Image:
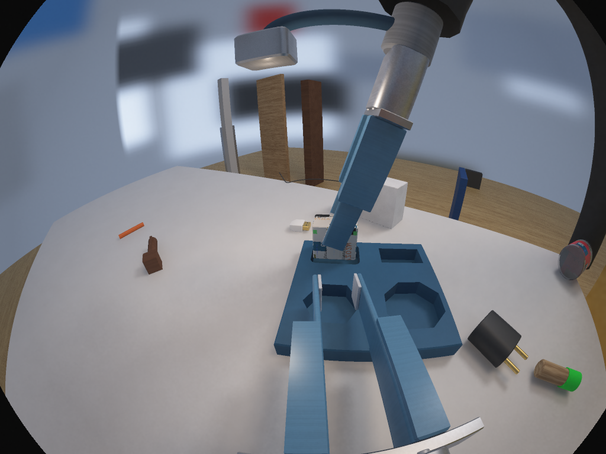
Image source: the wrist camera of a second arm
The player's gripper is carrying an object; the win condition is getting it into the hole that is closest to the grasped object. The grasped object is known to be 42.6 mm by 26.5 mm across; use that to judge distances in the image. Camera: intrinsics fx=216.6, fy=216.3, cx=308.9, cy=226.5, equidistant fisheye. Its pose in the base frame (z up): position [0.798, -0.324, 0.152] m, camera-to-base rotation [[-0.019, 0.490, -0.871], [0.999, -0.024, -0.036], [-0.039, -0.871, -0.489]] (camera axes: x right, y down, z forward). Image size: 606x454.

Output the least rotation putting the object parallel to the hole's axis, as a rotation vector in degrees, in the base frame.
[0, 0, 0]

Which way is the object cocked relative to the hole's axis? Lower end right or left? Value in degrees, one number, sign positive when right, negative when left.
0

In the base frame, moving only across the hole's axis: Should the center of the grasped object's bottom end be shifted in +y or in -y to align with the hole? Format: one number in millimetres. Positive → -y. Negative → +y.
-1.0

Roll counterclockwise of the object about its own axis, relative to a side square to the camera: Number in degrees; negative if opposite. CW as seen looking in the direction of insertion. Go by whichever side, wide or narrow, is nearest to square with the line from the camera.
-1

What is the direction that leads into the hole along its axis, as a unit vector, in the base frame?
[0.00, 0.00, -1.00]

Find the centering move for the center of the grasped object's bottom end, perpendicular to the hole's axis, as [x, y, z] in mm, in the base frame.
[1.4, 1.0, 0.0]
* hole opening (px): (335, 253)
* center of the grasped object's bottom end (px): (334, 251)
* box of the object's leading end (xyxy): [313, 244, 354, 260]
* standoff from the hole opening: 1.2 mm
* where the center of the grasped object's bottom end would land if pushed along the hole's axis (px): (334, 252)
